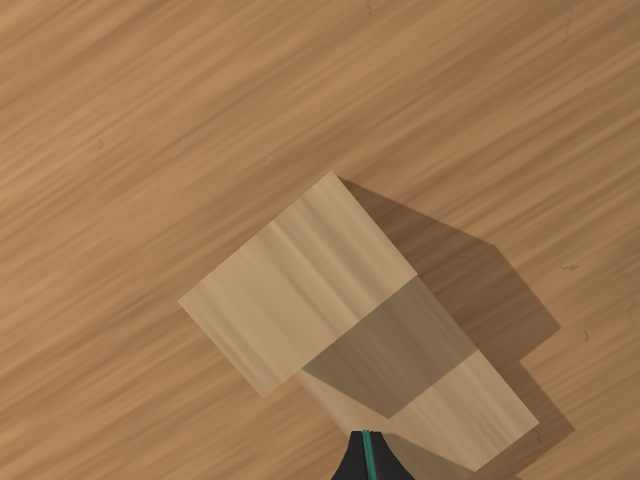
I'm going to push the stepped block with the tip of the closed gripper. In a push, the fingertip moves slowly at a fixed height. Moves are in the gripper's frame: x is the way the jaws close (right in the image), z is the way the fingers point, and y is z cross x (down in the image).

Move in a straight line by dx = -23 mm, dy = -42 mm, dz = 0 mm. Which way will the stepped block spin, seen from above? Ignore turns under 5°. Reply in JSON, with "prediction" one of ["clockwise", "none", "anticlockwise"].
{"prediction": "clockwise"}
